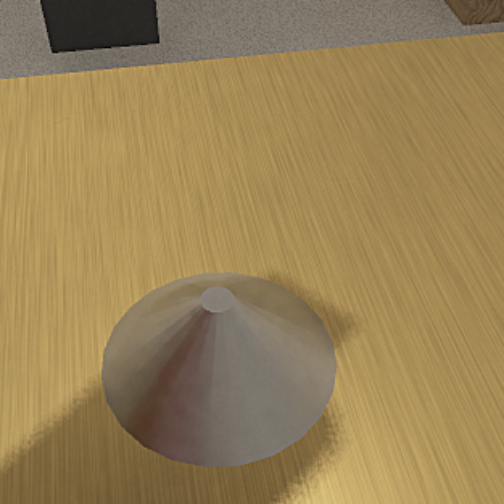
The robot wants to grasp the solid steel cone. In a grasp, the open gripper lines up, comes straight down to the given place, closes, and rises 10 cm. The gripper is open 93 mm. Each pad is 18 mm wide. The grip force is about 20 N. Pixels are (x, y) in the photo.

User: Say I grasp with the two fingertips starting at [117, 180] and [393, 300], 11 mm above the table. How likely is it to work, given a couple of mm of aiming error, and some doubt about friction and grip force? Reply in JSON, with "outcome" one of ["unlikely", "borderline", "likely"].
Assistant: {"outcome": "unlikely"}
